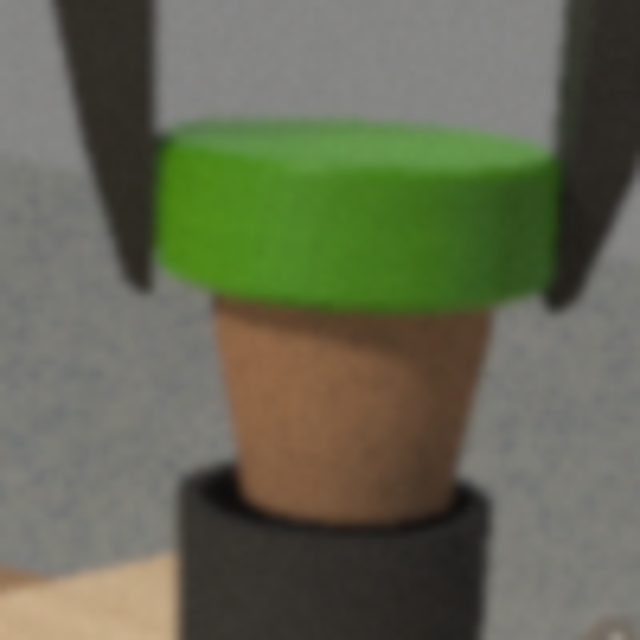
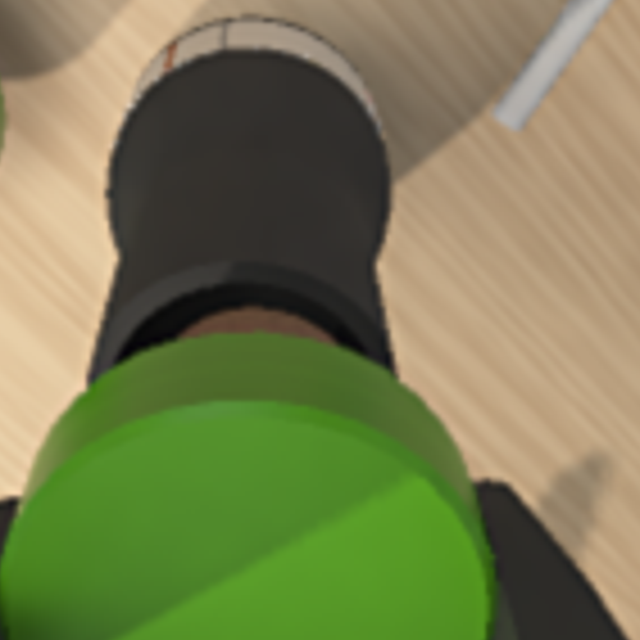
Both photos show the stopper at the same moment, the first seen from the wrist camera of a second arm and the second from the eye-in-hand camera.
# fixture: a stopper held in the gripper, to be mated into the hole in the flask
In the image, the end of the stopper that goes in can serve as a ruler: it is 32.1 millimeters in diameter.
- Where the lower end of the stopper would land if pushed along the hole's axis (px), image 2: (254, 401)
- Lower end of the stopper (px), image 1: (347, 492)
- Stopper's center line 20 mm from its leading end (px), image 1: (353, 323)
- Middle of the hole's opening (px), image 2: (243, 405)
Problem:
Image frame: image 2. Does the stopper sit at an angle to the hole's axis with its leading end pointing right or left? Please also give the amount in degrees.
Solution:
1° right
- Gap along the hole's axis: 0.3 mm
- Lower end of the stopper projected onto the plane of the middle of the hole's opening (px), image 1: (347, 494)
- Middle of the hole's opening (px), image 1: (336, 495)
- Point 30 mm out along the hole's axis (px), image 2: (238, 558)
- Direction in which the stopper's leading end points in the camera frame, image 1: [-0.07, 0.92, 0.39]
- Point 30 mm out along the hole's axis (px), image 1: (347, 237)
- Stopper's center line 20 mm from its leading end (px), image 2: (251, 496)
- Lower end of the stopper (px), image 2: (254, 402)
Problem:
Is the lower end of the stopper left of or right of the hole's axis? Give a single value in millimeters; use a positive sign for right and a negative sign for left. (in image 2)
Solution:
1.3
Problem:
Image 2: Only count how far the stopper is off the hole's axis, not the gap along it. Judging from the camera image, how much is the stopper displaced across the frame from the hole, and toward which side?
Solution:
1.3 mm toward the right
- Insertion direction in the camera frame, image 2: [-0.01, -0.44, 0.90]
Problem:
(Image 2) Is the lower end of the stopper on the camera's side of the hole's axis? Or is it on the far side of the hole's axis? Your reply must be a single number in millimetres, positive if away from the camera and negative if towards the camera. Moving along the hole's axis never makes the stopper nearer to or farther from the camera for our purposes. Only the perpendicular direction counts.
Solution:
-0.6
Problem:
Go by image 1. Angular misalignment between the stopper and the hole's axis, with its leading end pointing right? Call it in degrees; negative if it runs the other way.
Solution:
1
